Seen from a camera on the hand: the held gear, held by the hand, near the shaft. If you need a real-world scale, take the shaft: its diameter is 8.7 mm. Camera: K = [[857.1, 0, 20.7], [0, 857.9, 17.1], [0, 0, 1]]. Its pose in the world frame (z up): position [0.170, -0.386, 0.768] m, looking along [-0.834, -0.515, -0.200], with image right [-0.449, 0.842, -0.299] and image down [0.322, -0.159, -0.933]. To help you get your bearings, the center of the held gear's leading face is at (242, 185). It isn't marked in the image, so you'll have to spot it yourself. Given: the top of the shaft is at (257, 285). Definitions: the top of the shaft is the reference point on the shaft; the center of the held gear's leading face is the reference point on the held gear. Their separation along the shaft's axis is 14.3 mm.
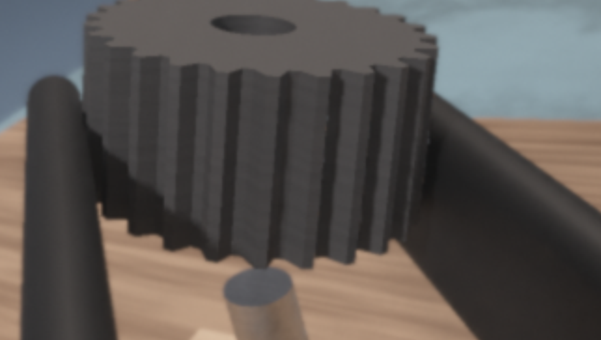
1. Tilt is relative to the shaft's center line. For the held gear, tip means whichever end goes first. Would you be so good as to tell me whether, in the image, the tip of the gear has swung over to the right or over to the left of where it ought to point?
It has swung 17.3° over to the left.
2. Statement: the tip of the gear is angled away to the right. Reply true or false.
false
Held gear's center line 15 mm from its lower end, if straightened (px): (210, 69)
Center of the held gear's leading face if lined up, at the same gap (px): (228, 183)
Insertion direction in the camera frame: [0.30, 0.93, 0.20]
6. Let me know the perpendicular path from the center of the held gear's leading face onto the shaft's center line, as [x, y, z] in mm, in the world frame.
[-0.6, -1.9, 0.0]
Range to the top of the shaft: 11.6 cm
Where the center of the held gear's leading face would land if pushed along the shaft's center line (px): (271, 288)
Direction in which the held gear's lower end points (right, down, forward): [0.00, 0.97, 0.24]
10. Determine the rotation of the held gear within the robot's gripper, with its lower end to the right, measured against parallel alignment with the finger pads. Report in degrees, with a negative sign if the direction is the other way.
0.0
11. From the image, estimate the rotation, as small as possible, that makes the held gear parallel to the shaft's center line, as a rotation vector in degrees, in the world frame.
[16, 6, 0]
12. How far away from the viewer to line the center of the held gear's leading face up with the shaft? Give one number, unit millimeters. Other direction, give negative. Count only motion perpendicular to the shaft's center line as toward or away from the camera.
+1.3
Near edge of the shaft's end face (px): (262, 305)
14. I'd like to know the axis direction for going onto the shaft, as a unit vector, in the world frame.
[0.00, 0.00, -1.00]
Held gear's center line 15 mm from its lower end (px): (250, 65)
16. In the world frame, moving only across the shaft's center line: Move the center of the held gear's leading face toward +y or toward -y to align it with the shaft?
-y
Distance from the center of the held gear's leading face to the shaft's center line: 2.0 mm
